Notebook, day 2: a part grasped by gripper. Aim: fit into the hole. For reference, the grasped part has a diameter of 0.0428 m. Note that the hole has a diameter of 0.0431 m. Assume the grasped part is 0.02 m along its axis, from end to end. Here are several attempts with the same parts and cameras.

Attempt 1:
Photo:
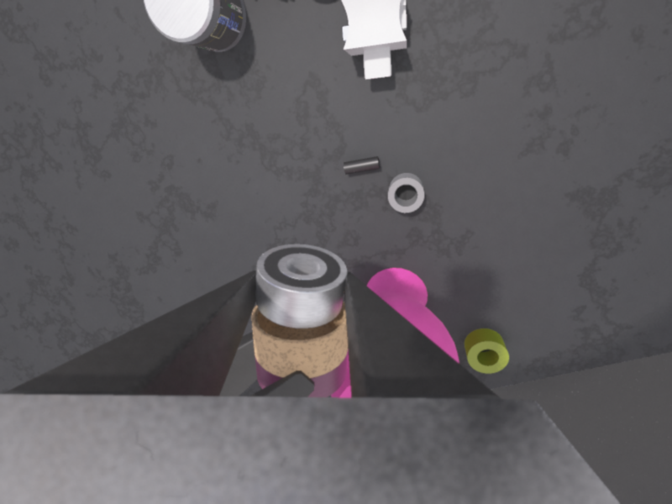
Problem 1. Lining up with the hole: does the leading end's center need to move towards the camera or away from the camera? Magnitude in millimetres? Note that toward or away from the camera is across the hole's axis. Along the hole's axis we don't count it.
Towards, 2 mm
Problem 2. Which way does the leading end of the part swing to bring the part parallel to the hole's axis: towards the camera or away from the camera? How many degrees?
Towards, 6.0°
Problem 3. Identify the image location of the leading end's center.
(299, 298)
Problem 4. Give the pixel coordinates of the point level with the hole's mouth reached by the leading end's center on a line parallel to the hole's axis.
(299, 309)

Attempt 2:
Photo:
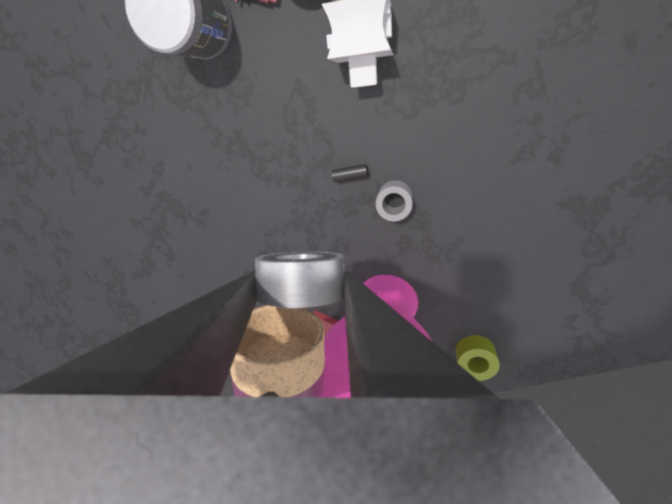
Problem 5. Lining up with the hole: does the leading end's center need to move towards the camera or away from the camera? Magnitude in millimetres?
Towards, 2 mm
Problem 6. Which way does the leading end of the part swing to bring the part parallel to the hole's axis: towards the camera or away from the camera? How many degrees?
Away, 18.7°
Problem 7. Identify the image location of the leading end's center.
(301, 296)
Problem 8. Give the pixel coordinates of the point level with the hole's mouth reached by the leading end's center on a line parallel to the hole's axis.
(302, 325)

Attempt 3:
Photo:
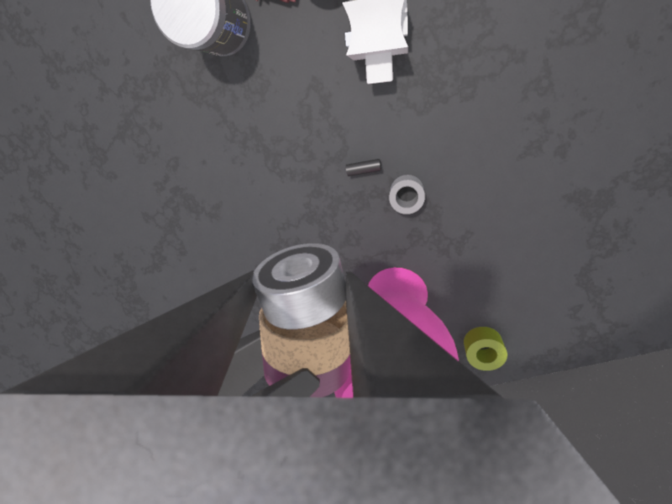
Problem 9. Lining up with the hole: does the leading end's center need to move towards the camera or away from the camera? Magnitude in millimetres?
Away, 4 mm
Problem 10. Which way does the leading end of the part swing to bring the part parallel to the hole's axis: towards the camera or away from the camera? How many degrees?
Towards, 4.5°
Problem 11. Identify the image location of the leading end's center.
(305, 298)
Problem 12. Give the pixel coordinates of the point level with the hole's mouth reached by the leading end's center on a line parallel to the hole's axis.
(306, 315)

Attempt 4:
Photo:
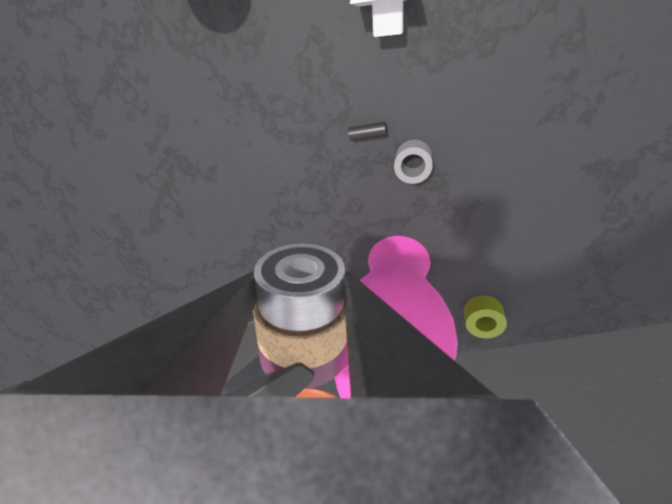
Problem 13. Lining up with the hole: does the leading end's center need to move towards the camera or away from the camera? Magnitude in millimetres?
0 mm
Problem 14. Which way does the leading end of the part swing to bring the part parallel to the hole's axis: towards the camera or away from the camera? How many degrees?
0.0°
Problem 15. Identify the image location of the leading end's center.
(301, 299)
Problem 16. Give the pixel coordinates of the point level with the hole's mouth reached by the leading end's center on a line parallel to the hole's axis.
(301, 302)

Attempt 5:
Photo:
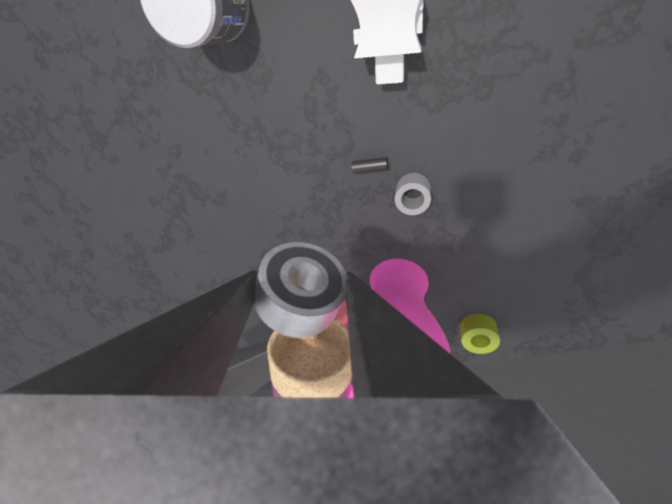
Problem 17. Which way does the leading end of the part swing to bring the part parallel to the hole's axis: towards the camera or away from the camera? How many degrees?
Towards, 14.3°
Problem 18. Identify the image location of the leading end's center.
(296, 298)
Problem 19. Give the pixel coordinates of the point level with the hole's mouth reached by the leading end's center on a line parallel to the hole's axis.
(299, 344)

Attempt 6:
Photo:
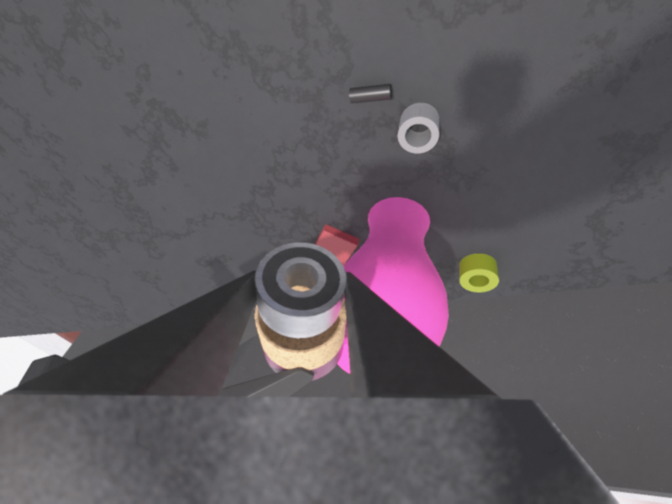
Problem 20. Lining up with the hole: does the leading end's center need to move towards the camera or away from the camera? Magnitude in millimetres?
0 mm
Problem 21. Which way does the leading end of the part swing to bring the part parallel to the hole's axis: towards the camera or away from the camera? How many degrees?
Towards, 1.5°
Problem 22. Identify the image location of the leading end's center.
(299, 299)
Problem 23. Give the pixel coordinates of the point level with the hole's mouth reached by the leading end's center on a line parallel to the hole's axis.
(300, 310)

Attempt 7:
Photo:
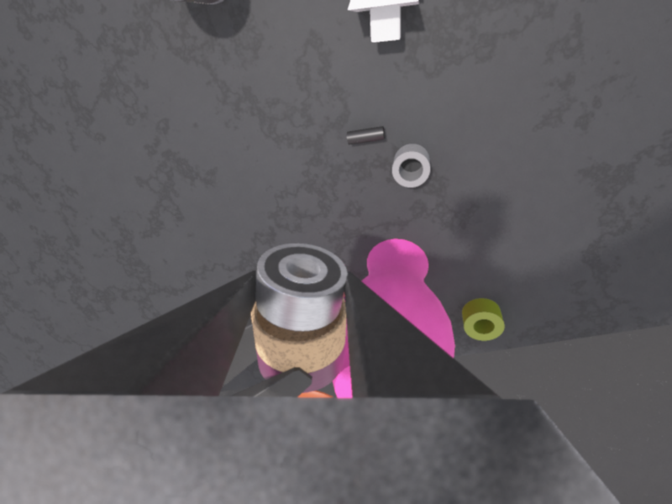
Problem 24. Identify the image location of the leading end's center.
(298, 299)
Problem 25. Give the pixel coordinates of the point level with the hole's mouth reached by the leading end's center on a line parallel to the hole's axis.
(299, 307)
